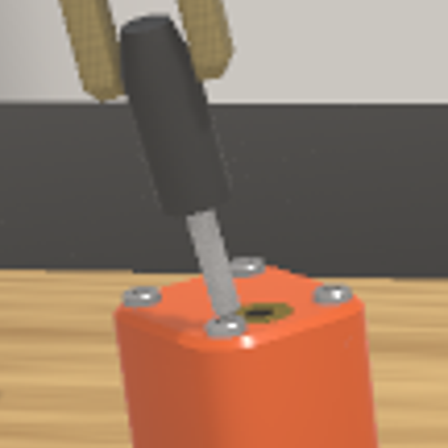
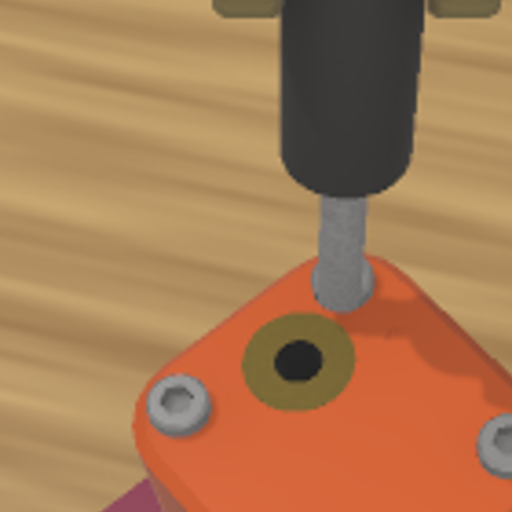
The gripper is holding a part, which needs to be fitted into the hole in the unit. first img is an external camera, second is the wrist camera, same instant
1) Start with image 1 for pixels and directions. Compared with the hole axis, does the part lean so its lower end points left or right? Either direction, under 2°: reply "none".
Right

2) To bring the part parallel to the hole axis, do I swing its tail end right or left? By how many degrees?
8° right

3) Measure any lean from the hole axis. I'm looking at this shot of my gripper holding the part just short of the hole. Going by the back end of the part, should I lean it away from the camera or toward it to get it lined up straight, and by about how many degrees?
Away from the camera, 7°

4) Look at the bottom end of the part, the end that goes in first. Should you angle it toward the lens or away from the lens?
toward

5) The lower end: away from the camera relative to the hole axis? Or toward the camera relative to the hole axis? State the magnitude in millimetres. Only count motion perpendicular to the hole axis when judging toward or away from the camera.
4.5 mm toward

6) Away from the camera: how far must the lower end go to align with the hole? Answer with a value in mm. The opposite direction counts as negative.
4.5
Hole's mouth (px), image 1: [259, 313]
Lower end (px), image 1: [228, 312]
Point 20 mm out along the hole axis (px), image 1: [243, 182]
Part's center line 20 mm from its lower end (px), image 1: [192, 187]
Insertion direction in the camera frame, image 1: [0.06, 0.92, 0.38]
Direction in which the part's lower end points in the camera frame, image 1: [0.17, 0.85, 0.50]
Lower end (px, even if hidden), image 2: [339, 298]
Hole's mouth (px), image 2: [298, 361]
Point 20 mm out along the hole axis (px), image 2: [270, 230]
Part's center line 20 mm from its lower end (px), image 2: [346, 131]
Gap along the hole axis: 2.1 mm
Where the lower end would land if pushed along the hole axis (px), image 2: [341, 311]
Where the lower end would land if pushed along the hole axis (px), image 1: [229, 325]
